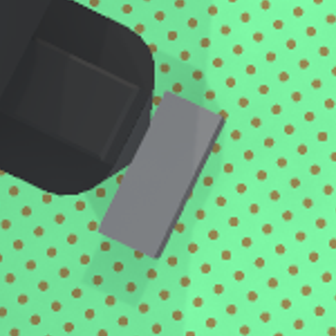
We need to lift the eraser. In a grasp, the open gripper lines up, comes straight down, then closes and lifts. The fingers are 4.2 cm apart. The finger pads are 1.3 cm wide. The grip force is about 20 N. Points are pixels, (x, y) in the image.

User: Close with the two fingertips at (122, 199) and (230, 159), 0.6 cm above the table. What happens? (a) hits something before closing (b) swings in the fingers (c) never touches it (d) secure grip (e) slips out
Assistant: a
